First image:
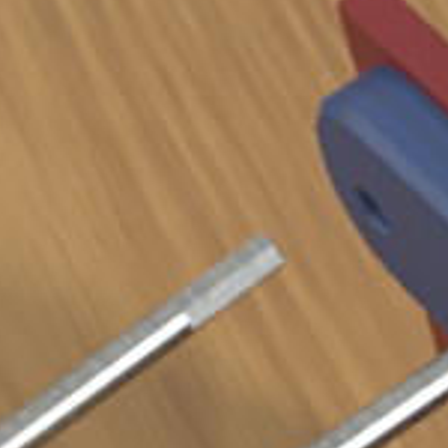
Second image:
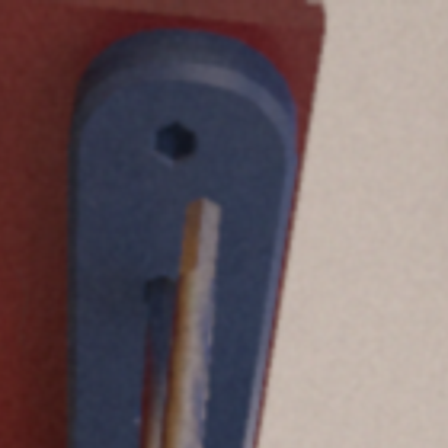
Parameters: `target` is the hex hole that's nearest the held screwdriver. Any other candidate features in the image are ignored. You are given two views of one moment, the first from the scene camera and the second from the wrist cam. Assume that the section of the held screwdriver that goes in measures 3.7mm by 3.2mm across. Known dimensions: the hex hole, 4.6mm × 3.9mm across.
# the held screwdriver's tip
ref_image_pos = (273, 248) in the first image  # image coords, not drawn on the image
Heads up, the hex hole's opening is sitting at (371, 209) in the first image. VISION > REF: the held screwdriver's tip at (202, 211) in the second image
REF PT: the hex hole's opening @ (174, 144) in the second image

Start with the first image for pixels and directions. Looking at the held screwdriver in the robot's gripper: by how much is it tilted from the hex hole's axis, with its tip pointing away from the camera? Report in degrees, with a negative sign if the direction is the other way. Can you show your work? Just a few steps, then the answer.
If it were straight, the held screwdriver would be seen about 77° from end-on
It's seen about 77° from end-on
Its back end leans 77 - 77 = 0°
Answer: 0

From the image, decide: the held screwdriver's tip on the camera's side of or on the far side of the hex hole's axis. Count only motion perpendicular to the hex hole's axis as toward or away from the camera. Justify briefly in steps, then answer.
The first image: tip at (273, 248), hex hole at (371, 209)
The second image: tip at (202, 211), hex hole at (174, 144)
Let g be the gap along the axis, d the offset away from the first image's camera, and s the offset downward in the first image
s ≈ -1.9 mm
In the first image it looks 8.7 mm out along the axis: 0.97 g + 0.26 d = 8.7
In the second image it looks 3.1 mm across the axis (right is positive): -0.77 d - 0.64 s = 3.1
Solving: g = 9.6 mm, d = -2.4 mm
Answer: camera's side

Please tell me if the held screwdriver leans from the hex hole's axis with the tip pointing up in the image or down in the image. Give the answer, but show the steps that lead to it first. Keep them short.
Tip at (273, 248)
20 mm back along its center line: (84, 387)
If it were straight, that would be at (77, 377)
The difference has a component of 12.5 px down in the image
At about 12.16 px/mm, that's 12.5 / 12.16 = 1.0 mm
Its back end leans asin(1.0 / 20) = 3° that way, so its tip points up in the image
Answer: up
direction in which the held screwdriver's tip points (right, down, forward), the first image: [0.72, -0.61, 0.33]
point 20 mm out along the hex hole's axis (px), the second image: (168, 283)
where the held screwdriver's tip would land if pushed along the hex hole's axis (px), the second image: (204, 147)
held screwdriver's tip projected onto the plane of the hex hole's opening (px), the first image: (365, 187)

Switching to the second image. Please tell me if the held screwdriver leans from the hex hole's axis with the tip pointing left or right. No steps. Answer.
right
